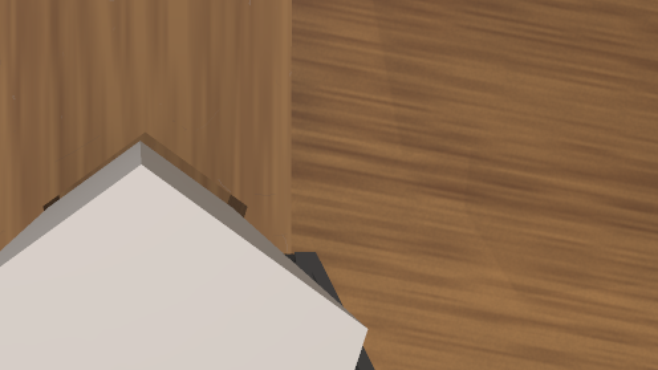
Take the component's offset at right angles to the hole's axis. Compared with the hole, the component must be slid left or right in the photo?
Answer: Right

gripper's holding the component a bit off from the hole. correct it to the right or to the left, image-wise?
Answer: to the right

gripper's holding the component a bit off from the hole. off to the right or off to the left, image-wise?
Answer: to the left
